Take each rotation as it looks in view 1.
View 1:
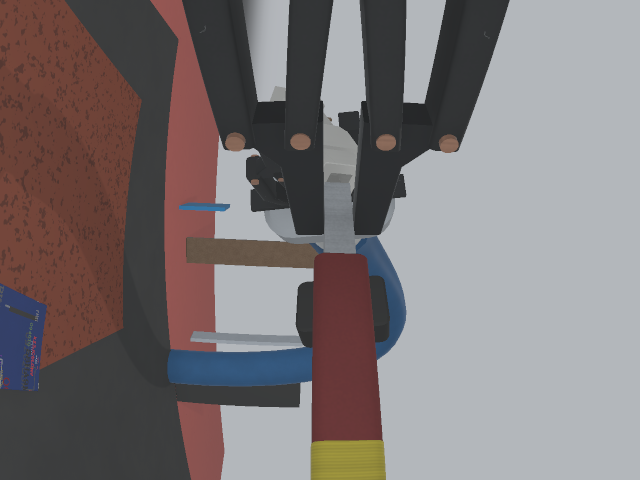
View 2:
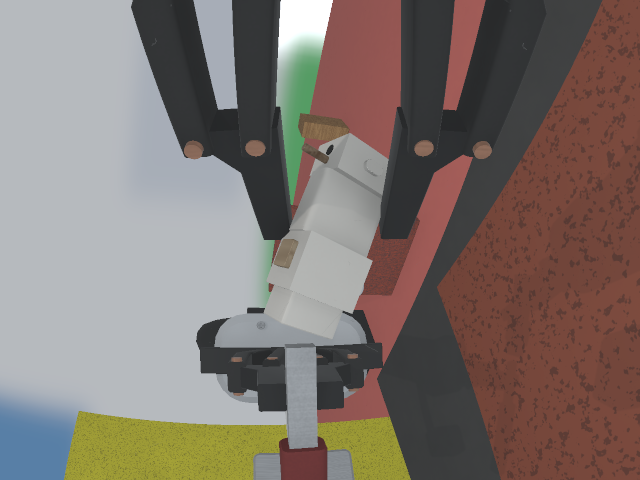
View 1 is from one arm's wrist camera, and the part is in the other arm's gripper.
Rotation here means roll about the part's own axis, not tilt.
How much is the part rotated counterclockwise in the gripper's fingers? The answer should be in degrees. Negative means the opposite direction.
-32

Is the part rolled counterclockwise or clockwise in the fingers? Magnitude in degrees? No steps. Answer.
clockwise, 32 degrees
